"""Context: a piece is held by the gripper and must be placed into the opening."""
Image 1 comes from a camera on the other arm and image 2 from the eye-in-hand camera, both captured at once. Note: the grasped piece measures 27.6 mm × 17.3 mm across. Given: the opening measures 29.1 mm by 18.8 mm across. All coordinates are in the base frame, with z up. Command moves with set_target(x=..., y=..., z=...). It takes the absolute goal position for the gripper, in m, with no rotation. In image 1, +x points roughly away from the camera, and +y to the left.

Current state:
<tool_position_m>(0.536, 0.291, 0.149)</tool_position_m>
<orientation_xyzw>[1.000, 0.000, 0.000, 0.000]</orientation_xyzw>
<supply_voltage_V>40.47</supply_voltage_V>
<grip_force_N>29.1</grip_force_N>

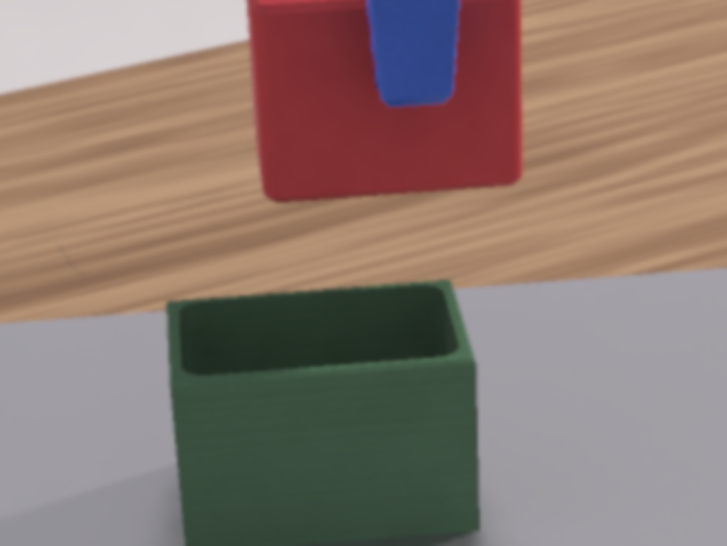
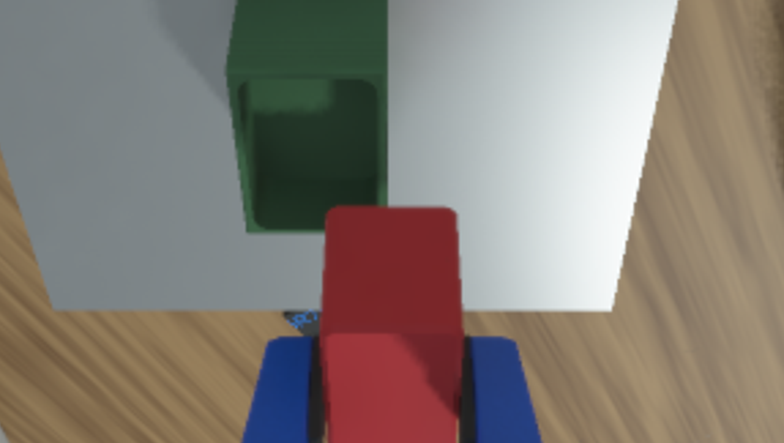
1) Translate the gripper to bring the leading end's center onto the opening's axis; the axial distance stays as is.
set_target(x=0.525, y=0.300, z=0.149)
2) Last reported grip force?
29.1 N
